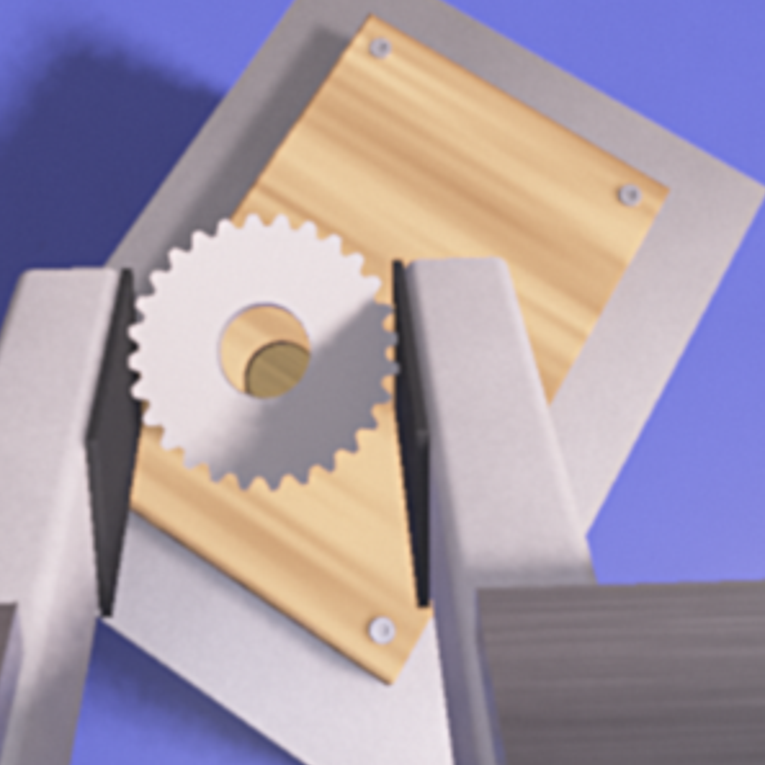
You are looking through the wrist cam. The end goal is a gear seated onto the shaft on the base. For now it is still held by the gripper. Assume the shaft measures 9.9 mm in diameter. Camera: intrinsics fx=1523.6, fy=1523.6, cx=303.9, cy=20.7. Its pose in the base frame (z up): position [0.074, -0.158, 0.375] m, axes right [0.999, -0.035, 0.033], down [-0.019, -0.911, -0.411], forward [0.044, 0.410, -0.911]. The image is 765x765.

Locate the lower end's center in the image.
(265, 352)

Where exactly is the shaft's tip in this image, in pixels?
(282, 378)

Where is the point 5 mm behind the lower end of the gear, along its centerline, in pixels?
(264, 351)

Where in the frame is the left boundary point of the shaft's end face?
(249, 377)

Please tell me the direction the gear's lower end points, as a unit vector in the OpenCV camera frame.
[0.01, 0.24, 0.97]

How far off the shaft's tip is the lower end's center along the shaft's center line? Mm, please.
Unclear from nearly end-on: about 7 to 28 mm. A look from the side would settle it.

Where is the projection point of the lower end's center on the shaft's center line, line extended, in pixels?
(286, 339)

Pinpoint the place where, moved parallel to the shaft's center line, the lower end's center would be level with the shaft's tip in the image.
(264, 390)

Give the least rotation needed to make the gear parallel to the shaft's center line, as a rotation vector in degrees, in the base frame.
[-11, 3, 0]

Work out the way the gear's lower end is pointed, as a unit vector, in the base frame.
[0.05, 0.18, -0.98]

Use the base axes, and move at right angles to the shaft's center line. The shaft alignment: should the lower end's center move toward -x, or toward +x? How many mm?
+x, 2 mm

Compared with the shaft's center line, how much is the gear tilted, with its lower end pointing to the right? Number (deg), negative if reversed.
2

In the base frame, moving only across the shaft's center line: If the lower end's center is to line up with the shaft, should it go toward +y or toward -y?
+y

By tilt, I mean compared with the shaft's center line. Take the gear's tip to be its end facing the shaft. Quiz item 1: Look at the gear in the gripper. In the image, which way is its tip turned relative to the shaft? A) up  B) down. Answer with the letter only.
A

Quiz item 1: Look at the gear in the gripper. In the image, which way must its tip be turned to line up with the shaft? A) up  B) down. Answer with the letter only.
B

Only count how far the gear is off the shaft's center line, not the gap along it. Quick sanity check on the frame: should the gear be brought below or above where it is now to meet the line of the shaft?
Above

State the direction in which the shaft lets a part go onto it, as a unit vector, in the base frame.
[0.00, 0.00, -1.00]

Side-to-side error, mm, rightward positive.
-2 mm

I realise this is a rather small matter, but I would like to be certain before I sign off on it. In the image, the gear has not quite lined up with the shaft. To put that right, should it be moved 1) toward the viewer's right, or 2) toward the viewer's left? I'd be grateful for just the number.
1
